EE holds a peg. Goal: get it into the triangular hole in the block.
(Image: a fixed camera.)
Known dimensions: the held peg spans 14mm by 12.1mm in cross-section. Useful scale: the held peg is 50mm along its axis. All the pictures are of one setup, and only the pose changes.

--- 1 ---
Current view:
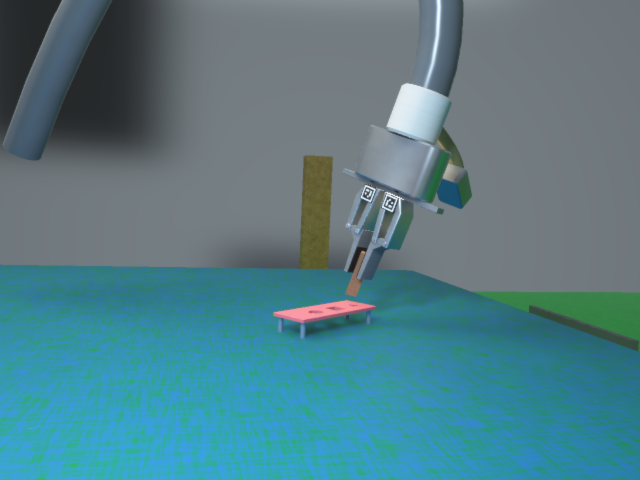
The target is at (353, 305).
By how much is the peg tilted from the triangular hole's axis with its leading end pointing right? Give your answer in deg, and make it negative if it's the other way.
-18
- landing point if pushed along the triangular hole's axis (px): (348, 304)

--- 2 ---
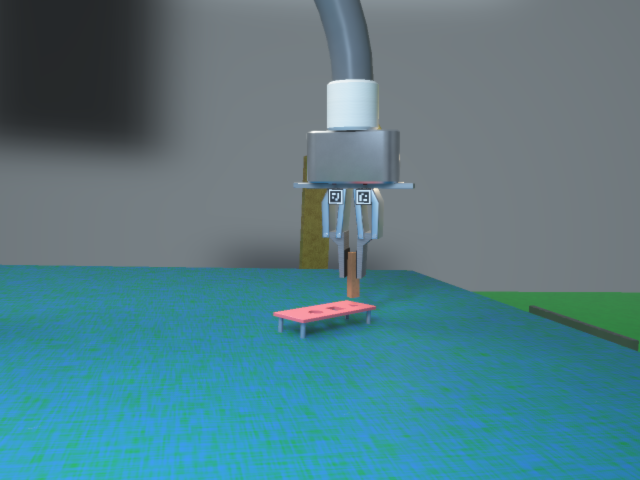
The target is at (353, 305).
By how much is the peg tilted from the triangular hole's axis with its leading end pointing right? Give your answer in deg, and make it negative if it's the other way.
2
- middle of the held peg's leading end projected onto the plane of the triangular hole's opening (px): (352, 304)

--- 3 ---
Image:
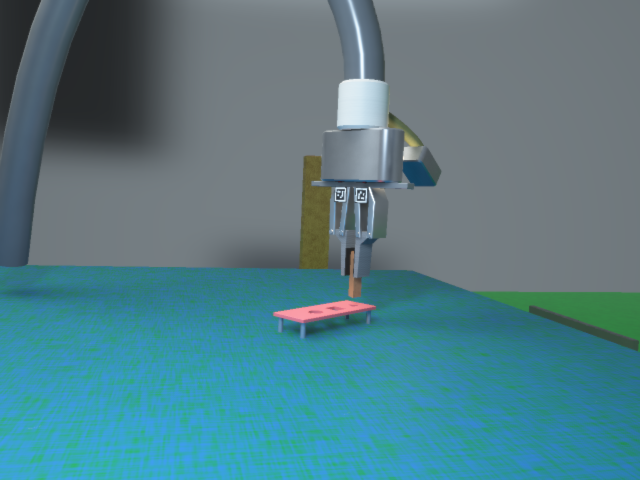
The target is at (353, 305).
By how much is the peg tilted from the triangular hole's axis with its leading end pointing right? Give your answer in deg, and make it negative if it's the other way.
0
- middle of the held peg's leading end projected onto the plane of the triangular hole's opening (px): (353, 305)

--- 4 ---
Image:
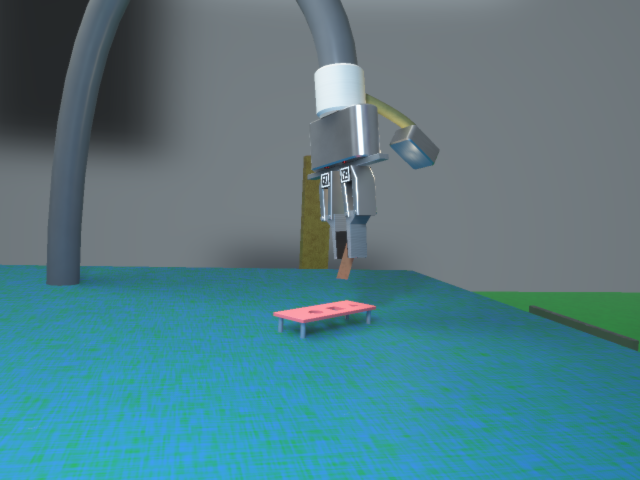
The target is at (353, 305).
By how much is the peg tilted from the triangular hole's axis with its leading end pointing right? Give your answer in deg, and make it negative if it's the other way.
-13
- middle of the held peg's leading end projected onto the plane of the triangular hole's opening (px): (339, 303)

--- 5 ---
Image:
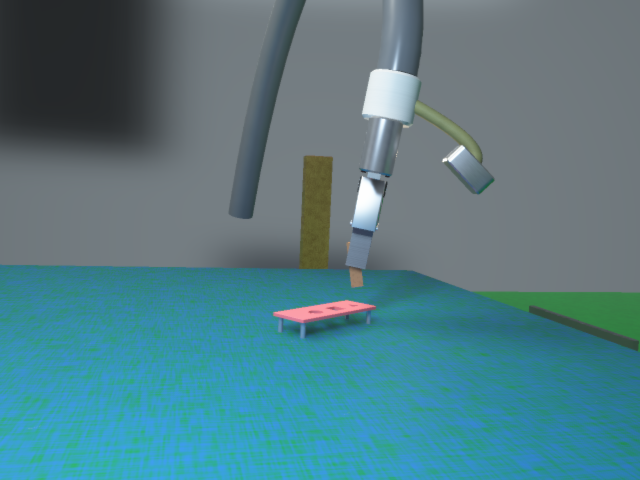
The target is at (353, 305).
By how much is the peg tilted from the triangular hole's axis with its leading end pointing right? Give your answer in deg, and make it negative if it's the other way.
9
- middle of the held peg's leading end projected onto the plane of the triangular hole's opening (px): (355, 305)

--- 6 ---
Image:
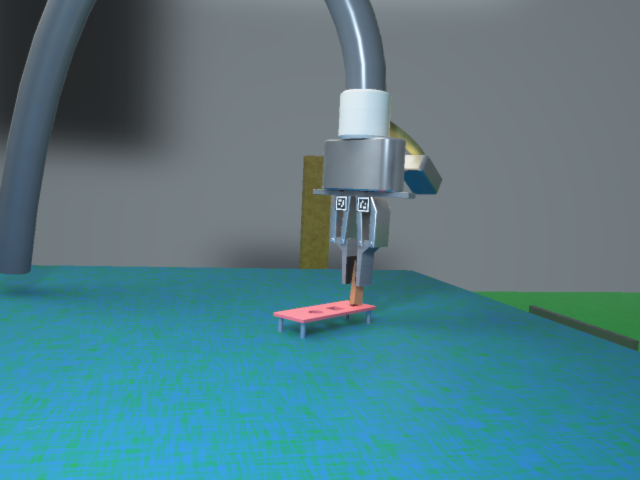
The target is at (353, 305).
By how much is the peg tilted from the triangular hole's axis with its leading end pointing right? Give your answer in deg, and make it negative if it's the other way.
-3
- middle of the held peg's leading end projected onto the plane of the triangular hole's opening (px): (355, 306)

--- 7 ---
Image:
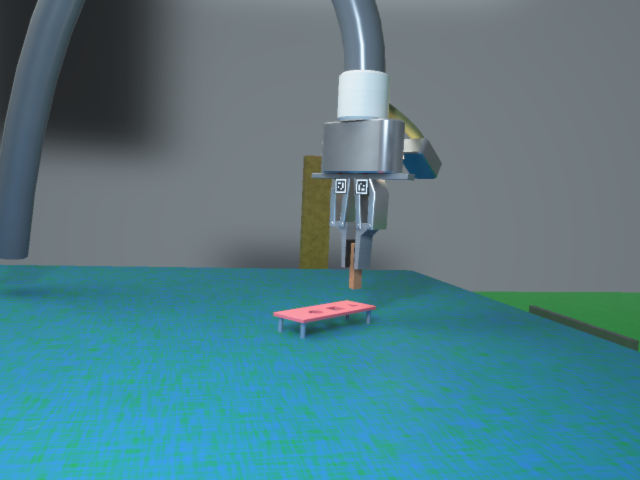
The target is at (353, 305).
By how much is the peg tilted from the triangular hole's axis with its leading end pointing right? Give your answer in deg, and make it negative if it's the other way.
0
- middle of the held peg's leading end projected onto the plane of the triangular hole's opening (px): (353, 305)

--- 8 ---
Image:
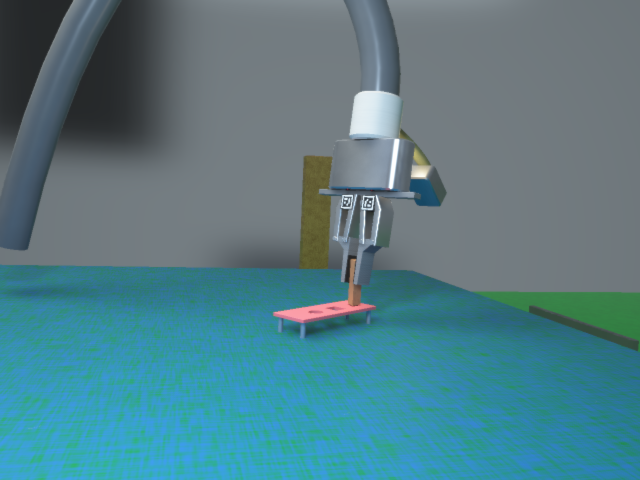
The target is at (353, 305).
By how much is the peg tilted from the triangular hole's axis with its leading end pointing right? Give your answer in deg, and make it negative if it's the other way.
0
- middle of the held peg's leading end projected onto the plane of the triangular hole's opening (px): (353, 305)
